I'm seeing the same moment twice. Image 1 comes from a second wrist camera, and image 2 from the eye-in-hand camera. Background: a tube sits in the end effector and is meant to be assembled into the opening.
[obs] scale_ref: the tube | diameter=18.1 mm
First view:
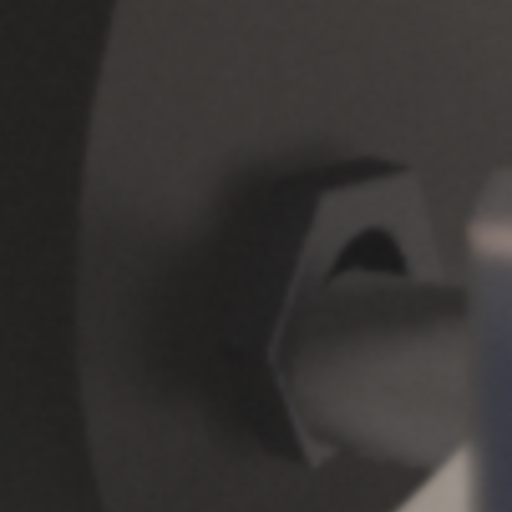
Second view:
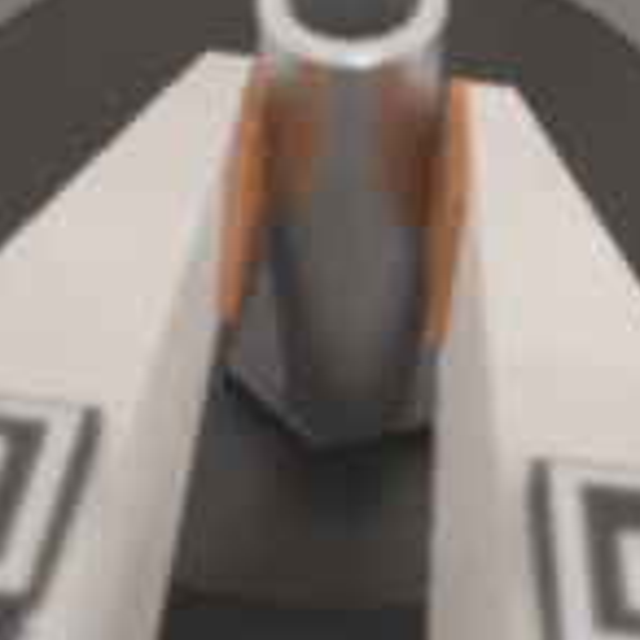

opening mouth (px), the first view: (366, 316)
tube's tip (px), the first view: (347, 359)
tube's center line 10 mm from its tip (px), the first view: (435, 376)
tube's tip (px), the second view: (349, 379)
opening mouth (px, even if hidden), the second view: (348, 339)
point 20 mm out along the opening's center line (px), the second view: (361, 243)
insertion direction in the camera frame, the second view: [-0.09, 0.64, 0.77]
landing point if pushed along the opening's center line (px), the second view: (347, 394)
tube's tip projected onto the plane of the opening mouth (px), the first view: (319, 351)

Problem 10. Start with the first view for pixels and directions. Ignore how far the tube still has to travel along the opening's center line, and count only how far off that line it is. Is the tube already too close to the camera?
Yes

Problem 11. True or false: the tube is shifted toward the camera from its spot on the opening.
True

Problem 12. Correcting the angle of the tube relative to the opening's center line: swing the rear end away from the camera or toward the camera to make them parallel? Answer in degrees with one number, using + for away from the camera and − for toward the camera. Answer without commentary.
2

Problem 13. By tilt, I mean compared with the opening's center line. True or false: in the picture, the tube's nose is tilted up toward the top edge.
False
